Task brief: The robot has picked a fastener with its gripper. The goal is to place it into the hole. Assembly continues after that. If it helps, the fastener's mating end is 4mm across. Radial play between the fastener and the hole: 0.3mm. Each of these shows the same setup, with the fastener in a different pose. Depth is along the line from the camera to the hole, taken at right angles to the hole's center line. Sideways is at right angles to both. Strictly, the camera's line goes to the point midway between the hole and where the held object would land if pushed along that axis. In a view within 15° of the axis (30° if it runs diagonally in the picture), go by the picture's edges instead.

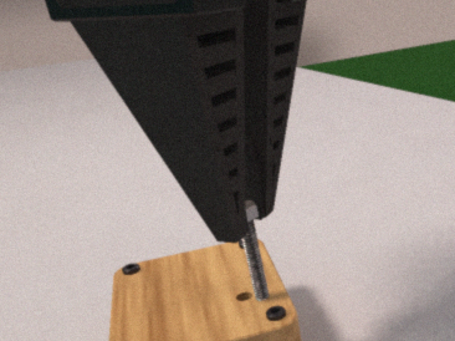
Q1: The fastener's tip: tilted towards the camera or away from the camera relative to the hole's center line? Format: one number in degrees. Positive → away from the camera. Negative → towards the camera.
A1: 1

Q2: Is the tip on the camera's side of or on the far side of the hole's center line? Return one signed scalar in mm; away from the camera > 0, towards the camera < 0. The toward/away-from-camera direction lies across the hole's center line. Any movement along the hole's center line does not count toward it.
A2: -3.0
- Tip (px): (262, 297)

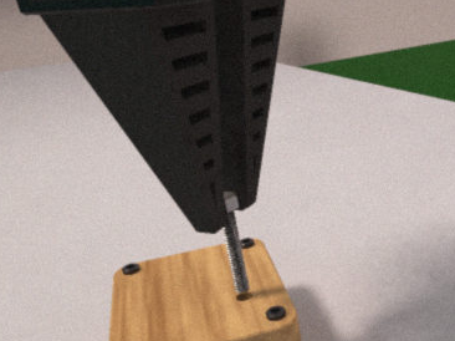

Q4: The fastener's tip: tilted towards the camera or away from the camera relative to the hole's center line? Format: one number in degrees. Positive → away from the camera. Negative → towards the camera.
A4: 0

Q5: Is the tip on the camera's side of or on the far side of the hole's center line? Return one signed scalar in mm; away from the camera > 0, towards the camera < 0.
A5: 0.0
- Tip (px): (242, 289)

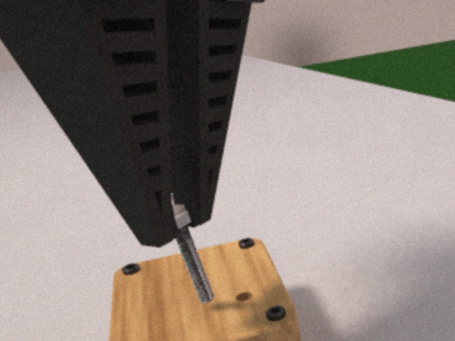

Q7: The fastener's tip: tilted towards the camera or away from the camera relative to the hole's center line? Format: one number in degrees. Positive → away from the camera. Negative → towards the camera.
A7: 7

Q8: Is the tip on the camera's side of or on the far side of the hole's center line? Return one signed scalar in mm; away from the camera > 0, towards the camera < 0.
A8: -1.5
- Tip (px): (207, 298)

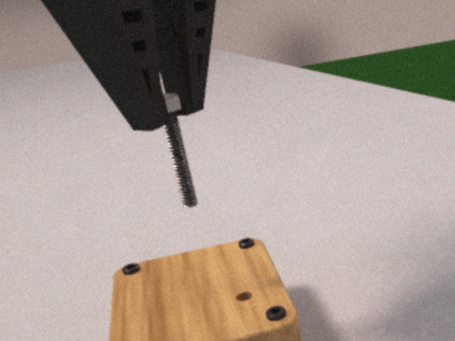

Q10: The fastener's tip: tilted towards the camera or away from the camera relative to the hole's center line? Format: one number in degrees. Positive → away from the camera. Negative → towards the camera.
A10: 0

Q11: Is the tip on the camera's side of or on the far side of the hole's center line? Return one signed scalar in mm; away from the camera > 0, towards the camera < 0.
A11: 6.0
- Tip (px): (190, 205)

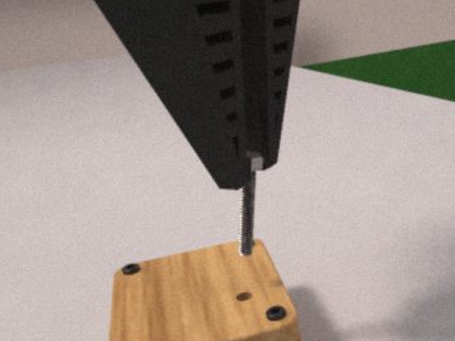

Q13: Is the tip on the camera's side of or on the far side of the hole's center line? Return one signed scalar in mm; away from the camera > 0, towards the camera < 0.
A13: 3.9
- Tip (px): (245, 253)

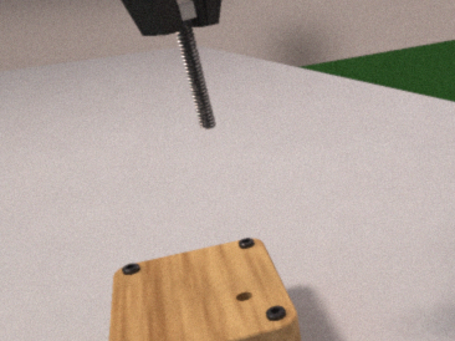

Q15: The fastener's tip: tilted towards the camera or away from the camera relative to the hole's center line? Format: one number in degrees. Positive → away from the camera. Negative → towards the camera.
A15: 7

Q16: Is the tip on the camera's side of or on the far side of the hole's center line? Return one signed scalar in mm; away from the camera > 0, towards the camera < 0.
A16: 3.4
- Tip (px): (208, 126)

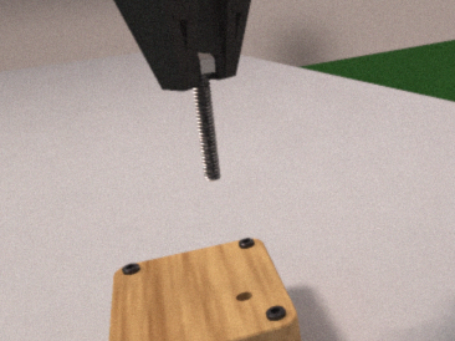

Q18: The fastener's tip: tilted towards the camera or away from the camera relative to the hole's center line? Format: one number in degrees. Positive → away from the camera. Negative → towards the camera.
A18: 3

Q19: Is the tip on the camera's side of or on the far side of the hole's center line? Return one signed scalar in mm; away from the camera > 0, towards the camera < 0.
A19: -3.7
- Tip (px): (212, 178)

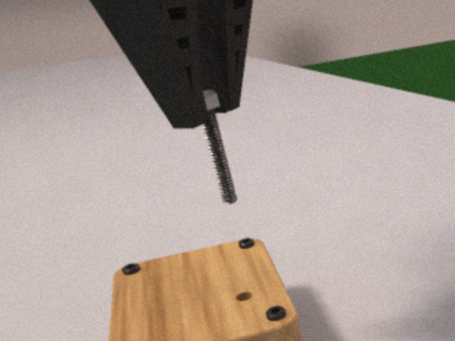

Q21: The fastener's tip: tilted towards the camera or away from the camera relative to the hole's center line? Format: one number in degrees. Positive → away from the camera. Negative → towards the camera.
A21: 1

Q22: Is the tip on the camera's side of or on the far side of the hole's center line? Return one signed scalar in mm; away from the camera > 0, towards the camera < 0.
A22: 3.3
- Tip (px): (230, 201)
